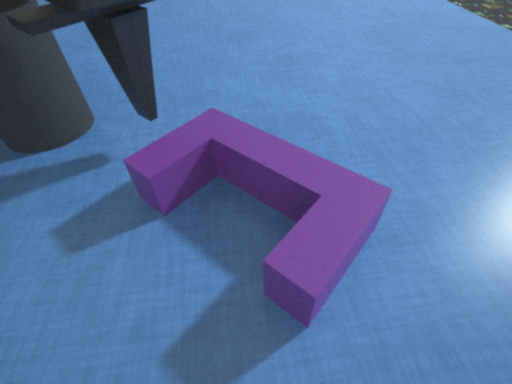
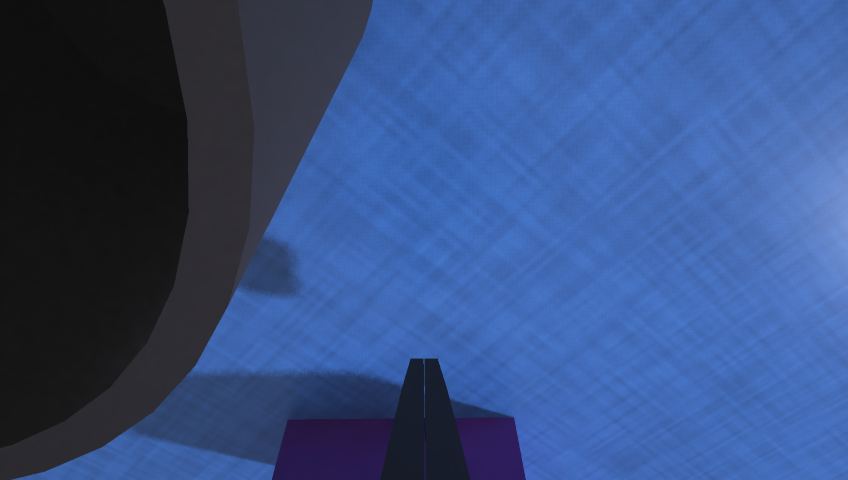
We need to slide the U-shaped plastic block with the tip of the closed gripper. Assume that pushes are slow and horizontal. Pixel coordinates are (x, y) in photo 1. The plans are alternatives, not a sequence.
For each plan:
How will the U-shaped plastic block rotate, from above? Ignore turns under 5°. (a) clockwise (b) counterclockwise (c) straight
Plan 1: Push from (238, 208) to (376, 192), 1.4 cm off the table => b
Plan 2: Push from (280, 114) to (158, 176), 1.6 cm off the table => b
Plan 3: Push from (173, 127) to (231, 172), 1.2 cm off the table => c
